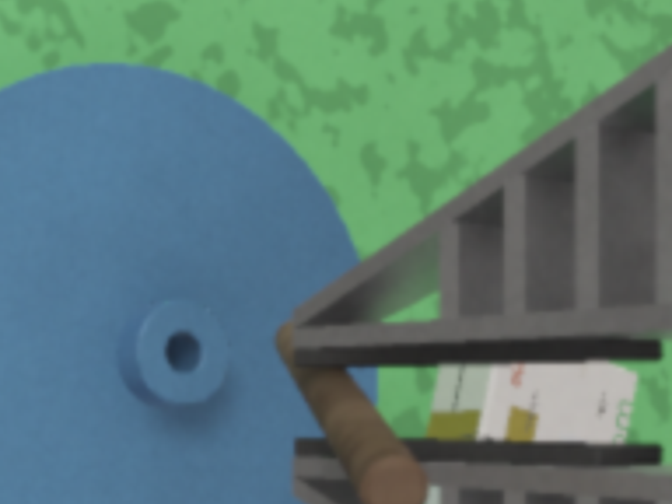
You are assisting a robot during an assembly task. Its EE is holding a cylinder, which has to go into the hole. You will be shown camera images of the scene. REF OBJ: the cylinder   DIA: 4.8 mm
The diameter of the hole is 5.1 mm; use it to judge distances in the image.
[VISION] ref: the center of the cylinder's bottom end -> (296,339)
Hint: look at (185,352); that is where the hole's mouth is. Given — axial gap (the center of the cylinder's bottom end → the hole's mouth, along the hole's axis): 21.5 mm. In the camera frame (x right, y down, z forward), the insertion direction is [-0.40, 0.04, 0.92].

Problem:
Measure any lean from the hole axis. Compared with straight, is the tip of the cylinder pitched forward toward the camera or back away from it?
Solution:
The tip is pitched back away from the camera.
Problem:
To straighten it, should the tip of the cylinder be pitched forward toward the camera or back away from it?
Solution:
The tip should be pitched forward toward the camera.
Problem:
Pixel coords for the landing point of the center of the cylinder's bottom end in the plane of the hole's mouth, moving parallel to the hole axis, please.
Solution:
(191,353)
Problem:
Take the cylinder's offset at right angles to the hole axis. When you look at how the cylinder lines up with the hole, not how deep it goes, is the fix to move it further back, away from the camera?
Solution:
No
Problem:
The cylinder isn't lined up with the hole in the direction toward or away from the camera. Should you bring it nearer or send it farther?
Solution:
Nearer
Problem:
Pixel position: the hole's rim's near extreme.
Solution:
(167,354)
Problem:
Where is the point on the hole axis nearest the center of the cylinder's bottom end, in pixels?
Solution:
(289,339)
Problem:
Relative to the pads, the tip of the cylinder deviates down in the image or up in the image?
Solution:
up
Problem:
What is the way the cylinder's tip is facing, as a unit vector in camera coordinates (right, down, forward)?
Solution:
[0.08, -0.22, 0.97]
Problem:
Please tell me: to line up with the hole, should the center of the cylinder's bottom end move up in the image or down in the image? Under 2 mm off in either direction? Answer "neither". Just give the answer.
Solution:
neither
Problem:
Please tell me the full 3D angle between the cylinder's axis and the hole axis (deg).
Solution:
32 deg
